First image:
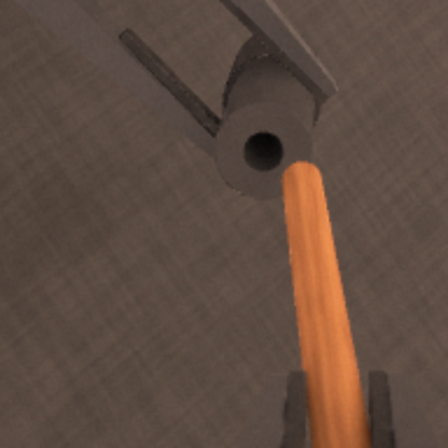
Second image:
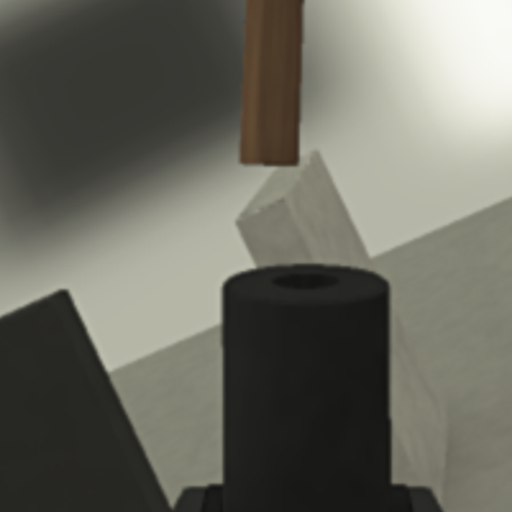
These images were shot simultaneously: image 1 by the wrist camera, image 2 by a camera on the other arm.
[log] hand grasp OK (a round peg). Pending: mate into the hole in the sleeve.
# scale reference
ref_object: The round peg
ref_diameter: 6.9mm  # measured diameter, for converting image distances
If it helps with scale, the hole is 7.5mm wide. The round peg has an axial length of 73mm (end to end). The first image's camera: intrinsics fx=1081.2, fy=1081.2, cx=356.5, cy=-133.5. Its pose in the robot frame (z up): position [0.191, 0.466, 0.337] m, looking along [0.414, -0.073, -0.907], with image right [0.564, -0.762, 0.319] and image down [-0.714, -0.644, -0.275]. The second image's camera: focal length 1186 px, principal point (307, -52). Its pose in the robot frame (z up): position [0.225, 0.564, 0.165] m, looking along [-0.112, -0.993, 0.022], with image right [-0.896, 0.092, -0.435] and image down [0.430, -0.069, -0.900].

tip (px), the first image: (301, 180)
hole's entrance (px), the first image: (263, 151)
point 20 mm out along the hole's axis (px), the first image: (257, 188)
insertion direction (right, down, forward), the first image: [-0.03, -0.05, 1.00]
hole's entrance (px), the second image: (305, 281)
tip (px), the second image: (268, 164)
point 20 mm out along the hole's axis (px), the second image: (304, 99)
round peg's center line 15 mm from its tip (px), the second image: (273, 36)
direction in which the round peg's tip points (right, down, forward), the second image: [-0.03, 0.98, -0.22]
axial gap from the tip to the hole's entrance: 12.0 mm
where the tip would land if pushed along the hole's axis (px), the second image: (269, 269)
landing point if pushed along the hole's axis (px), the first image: (302, 158)
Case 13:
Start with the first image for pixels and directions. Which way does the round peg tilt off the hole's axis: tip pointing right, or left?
left
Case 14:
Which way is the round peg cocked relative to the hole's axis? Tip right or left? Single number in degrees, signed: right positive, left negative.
-6
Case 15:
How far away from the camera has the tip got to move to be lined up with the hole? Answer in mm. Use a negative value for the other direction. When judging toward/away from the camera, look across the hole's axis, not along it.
-0.5
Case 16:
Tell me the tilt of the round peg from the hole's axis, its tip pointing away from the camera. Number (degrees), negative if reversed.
-8
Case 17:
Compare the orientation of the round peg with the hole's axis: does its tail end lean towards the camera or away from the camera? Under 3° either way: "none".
away
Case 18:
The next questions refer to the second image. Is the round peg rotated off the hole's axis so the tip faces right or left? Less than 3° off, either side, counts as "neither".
neither
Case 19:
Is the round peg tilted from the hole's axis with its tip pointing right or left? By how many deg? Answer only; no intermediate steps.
left, 2°
